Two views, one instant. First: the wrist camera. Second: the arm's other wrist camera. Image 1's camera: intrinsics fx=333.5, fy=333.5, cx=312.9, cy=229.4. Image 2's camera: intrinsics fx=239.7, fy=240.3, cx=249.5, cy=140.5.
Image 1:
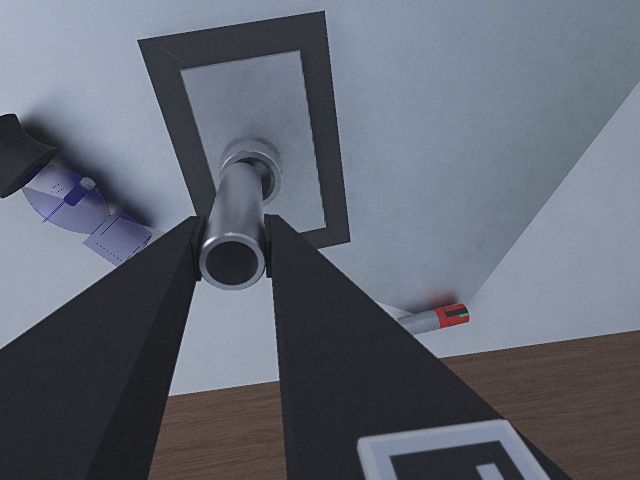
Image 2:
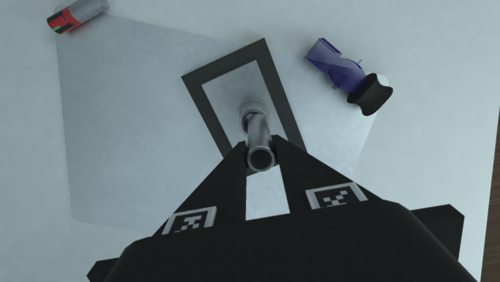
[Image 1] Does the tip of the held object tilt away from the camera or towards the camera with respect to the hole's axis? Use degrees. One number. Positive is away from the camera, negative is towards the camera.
0.0
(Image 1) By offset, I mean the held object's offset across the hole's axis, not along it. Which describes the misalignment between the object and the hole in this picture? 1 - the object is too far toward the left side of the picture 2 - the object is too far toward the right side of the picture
1
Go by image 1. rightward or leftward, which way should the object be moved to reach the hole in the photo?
rightward
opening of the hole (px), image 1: (251, 181)
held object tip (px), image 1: (241, 181)
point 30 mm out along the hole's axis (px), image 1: (250, 206)
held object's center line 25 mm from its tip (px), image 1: (239, 202)
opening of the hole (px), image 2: (253, 123)
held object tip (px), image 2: (258, 123)
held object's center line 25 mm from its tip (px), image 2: (258, 133)
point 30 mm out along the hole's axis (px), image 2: (253, 136)
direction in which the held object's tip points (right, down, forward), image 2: [0.01, -0.37, 0.93]
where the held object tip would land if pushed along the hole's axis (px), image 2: (258, 123)
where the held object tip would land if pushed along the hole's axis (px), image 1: (241, 181)
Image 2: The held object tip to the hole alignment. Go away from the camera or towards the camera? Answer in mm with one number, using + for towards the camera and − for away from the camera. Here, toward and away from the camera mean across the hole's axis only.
-1
